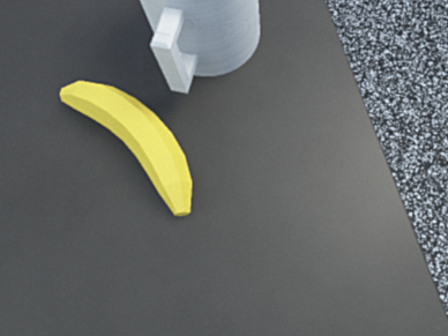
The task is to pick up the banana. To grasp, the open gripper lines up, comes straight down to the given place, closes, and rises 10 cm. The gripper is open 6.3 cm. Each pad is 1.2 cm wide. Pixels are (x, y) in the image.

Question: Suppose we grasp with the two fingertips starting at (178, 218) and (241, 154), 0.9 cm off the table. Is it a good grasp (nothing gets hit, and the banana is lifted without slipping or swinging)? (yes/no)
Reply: no
